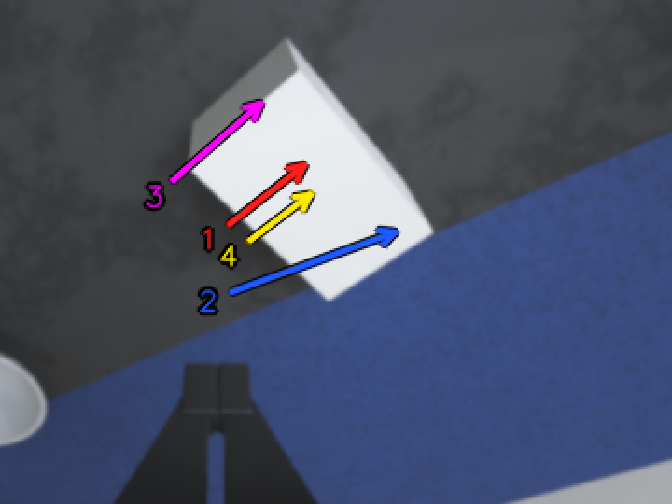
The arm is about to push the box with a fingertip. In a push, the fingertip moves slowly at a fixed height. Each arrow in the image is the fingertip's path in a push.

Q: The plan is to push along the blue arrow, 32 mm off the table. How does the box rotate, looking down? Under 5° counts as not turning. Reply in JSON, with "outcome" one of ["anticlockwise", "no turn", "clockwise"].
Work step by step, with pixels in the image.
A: The push goes from (231, 291) to (395, 232).
In the image, it goes mostly right.
The center of mass is at (308, 175). Projected to the push's height, it's at (311, 184).
The push's line passes below the center of mass.
Pushing right, below the center of mass, turns it counterclockwise.
Answer: {"outcome": "anticlockwise"}
